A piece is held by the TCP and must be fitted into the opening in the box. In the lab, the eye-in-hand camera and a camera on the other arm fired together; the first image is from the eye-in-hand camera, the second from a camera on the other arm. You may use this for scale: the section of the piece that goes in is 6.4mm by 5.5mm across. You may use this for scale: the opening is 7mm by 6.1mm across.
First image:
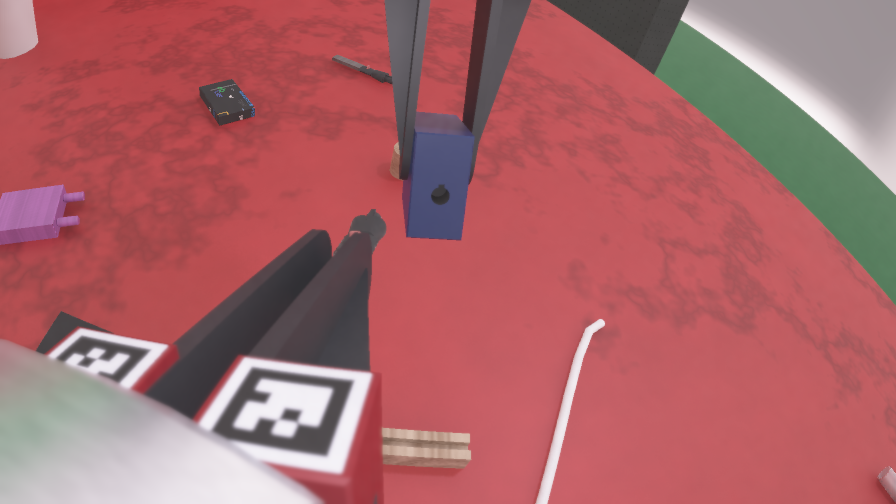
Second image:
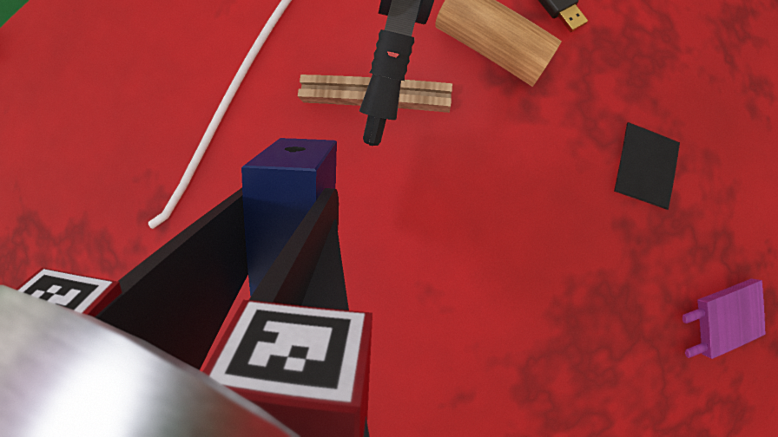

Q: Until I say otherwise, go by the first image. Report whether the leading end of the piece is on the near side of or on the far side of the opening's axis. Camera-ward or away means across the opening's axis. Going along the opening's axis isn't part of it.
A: Far side

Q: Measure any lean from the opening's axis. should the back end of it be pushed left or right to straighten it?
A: right

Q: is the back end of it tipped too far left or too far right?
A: left
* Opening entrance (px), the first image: (440, 196)
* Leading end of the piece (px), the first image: (374, 218)
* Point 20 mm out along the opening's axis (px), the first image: (447, 217)
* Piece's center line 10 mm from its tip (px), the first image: (368, 228)
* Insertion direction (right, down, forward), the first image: [-0.12, -0.41, 0.90]
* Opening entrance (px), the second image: (295, 148)
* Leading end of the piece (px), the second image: (371, 143)
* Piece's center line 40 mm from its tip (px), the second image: (403, 10)
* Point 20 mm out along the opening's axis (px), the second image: (296, 77)
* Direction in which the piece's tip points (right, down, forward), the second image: [-0.23, 0.89, 0.39]
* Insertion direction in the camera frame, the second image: [-0.06, 0.93, 0.36]
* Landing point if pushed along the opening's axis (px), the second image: (370, 146)
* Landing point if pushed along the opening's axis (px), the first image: (374, 217)

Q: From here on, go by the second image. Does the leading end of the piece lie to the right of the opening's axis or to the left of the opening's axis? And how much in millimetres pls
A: Right, 21.9 mm

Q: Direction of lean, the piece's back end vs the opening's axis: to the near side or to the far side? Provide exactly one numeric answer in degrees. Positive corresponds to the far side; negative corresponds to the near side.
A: -3
